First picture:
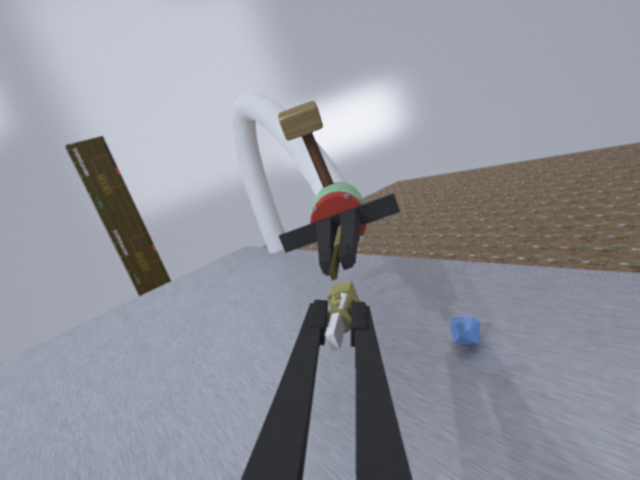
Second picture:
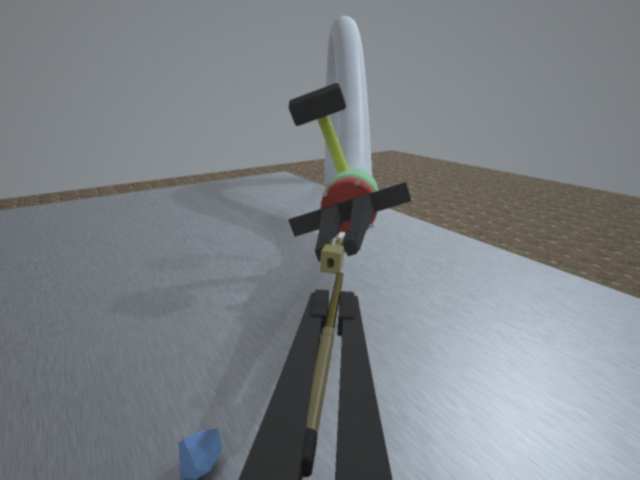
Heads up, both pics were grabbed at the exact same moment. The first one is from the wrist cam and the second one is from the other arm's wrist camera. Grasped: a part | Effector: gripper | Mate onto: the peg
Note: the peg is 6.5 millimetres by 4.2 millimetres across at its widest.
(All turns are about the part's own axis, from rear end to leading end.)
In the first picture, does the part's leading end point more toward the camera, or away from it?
away

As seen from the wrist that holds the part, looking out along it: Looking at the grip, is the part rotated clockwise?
no

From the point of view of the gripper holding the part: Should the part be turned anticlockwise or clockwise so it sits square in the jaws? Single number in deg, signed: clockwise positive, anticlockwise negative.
22

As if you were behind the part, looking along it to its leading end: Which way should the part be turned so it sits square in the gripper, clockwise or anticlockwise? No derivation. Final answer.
clockwise
